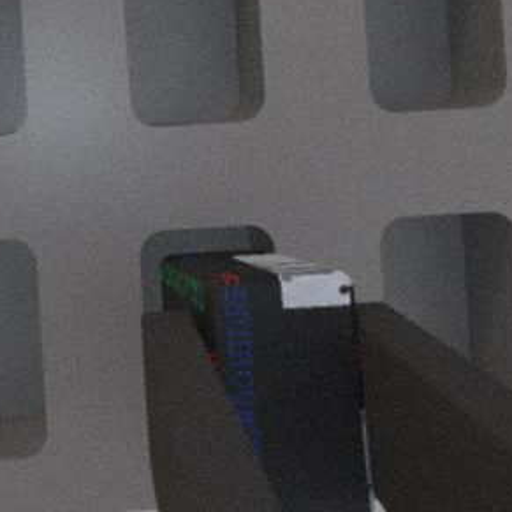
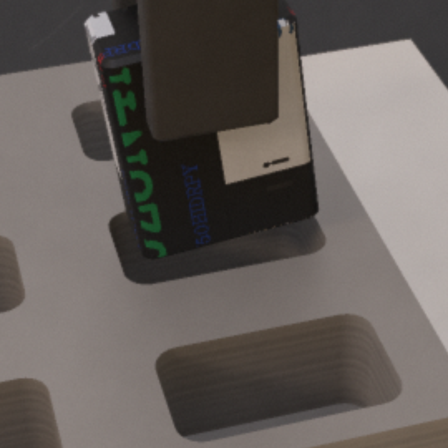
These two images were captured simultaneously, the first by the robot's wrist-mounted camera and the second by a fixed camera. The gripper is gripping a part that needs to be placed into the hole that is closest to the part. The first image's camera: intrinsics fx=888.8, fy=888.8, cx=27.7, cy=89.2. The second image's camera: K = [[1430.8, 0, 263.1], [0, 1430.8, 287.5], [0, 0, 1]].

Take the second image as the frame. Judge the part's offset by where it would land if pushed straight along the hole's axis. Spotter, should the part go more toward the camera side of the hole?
Yes
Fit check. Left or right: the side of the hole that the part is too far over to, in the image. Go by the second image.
Right
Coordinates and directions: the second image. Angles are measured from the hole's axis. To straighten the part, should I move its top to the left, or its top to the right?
Top to the right
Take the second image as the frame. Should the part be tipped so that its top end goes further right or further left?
right
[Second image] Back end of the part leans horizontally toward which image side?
Left
